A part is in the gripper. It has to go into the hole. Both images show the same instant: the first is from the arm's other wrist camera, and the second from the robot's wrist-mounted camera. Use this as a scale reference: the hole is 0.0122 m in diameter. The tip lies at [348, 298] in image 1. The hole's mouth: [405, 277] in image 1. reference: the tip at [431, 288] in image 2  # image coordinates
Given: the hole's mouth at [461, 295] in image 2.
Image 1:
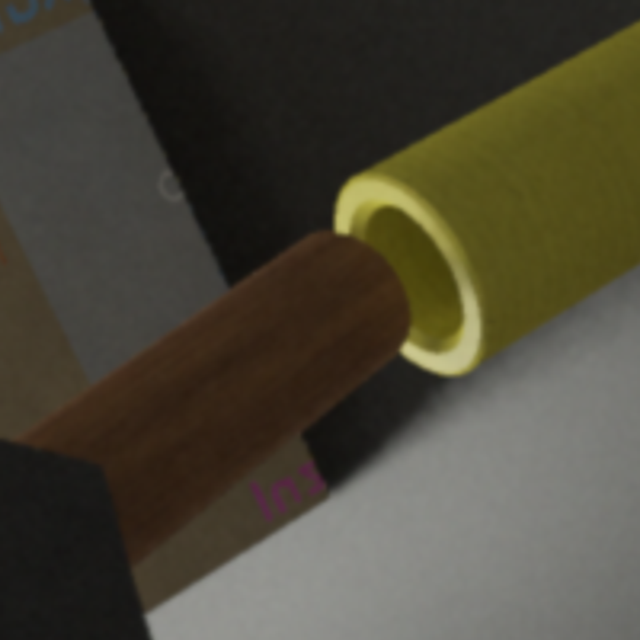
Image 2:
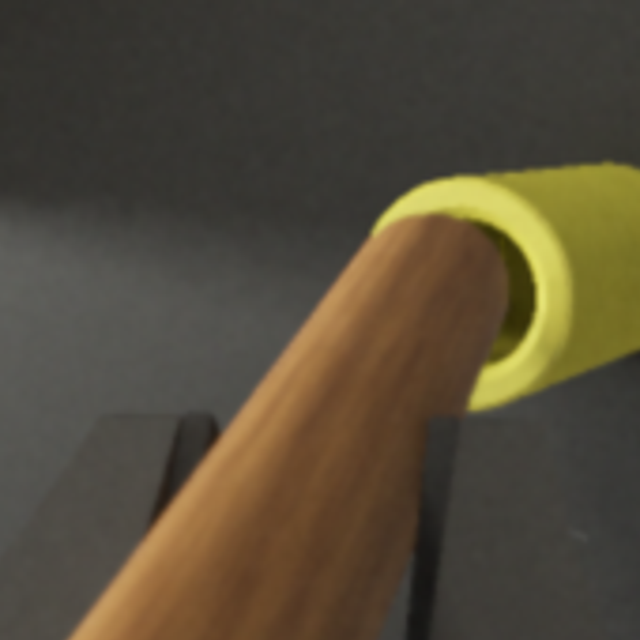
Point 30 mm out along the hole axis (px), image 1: [99, 455]
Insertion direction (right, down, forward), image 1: [0.82, -0.46, 0.35]
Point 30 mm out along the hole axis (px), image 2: [280, 340]
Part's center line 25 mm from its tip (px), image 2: [374, 390]
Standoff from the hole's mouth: 5 mm
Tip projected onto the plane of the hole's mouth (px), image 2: [456, 282]
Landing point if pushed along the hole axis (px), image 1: [396, 270]

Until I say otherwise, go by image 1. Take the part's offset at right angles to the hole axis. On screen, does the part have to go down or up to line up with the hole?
Down

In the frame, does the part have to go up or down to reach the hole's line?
It has to go down in the frame.

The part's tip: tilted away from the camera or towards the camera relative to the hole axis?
Away

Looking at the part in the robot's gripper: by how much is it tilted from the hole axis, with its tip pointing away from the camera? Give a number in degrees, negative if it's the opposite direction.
17

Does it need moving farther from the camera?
No.

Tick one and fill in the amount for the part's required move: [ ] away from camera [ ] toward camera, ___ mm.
Toward camera, 1 mm

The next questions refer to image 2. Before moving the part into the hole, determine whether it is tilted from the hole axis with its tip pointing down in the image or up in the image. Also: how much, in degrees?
13° up
